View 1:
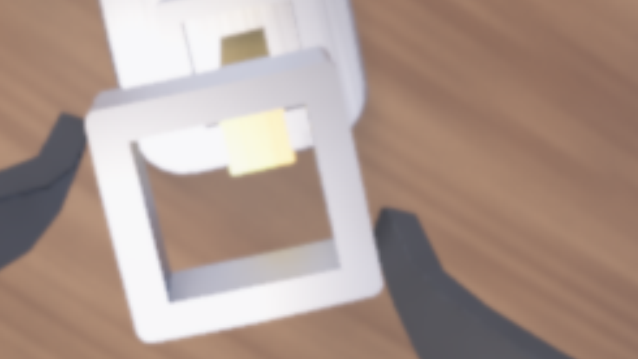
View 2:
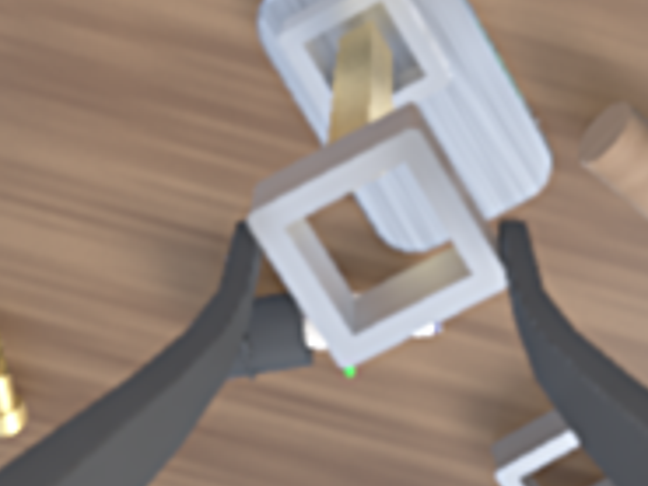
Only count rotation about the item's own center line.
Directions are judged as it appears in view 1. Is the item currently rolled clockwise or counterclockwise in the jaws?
counterclockwise

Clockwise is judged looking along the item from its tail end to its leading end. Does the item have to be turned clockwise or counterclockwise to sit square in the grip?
clockwise

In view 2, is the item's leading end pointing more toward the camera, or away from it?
away
